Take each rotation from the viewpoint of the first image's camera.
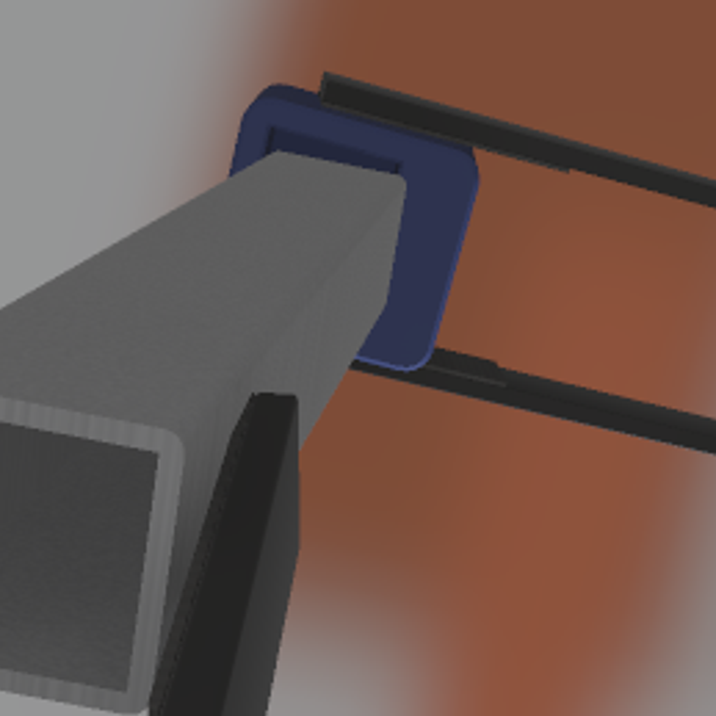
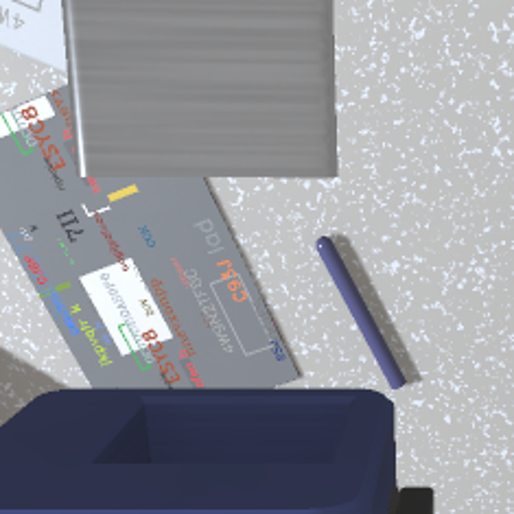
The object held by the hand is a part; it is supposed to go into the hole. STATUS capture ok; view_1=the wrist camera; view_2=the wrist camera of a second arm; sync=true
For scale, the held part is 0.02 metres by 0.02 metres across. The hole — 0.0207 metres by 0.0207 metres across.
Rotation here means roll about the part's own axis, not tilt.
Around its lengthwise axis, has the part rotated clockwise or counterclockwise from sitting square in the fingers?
Clockwise

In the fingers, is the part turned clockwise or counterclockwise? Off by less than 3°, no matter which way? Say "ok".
Clockwise
